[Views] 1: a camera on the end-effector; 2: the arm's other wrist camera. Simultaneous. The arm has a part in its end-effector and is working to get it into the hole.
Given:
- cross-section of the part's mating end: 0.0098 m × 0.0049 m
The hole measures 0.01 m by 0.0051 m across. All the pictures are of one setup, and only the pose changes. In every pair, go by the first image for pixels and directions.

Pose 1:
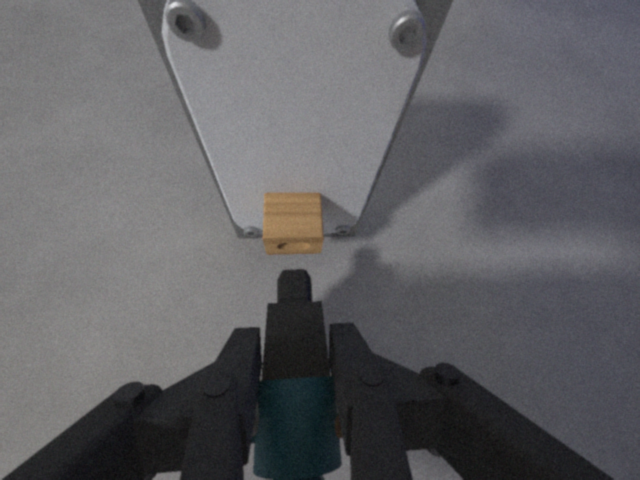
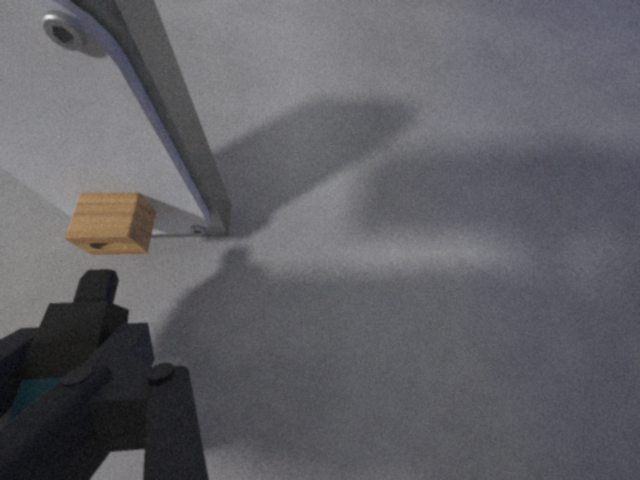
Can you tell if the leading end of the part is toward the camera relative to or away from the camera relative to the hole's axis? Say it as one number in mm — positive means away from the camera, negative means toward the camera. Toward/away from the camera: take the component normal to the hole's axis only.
0.0
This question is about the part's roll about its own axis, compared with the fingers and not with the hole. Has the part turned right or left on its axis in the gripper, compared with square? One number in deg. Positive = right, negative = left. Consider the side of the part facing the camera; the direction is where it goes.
0
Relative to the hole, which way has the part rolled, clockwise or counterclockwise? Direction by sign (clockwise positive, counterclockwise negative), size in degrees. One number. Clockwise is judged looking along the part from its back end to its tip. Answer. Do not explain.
0
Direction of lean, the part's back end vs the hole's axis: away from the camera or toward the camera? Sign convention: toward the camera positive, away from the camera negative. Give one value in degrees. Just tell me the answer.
0

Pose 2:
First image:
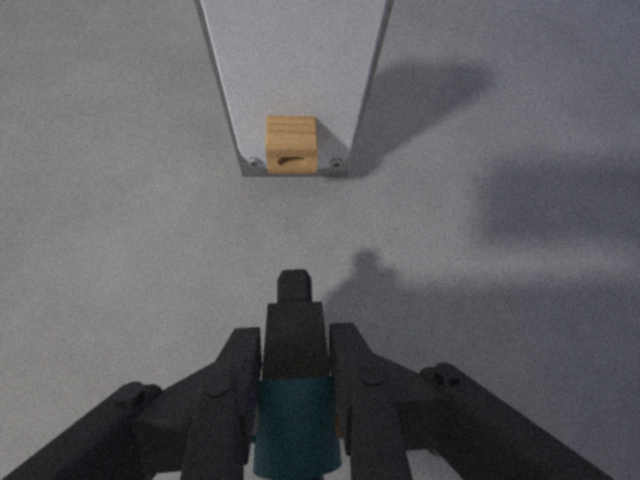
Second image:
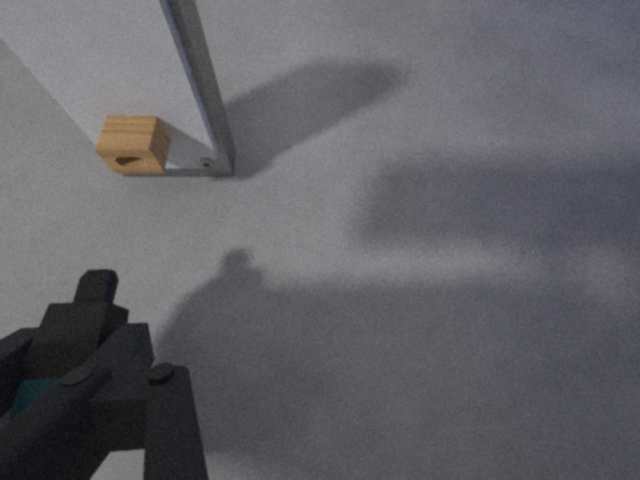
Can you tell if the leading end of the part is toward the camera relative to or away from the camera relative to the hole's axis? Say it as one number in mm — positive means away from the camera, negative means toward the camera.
0.0
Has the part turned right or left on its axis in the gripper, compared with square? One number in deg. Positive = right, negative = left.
0
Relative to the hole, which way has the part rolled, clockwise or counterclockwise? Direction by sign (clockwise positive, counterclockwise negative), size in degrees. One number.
0
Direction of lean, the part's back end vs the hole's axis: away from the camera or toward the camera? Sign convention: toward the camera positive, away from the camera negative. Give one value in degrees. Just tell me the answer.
0

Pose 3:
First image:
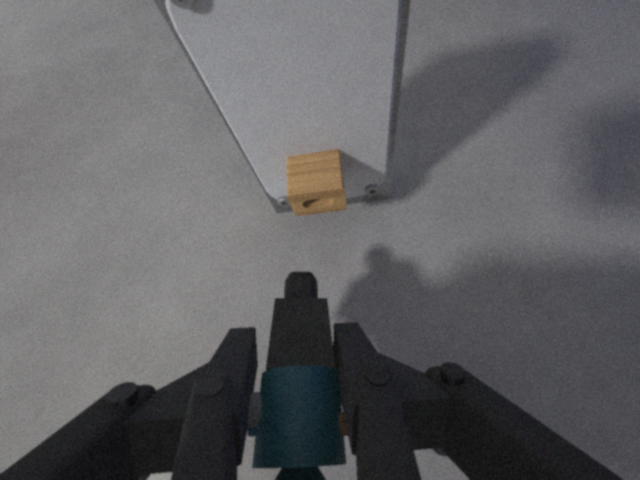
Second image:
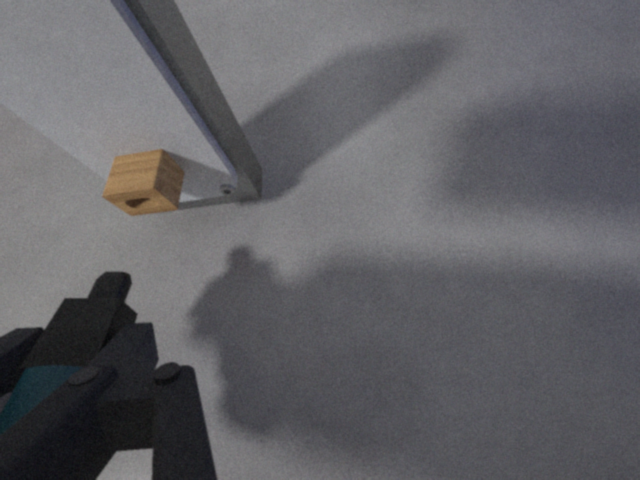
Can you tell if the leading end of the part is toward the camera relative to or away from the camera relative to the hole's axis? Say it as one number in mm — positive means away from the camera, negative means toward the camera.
6.3
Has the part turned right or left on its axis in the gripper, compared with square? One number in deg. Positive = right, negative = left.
0
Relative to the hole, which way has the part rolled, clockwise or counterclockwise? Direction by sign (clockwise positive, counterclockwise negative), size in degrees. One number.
13
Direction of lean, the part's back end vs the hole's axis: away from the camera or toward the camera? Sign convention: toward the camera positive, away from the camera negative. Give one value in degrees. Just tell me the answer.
11
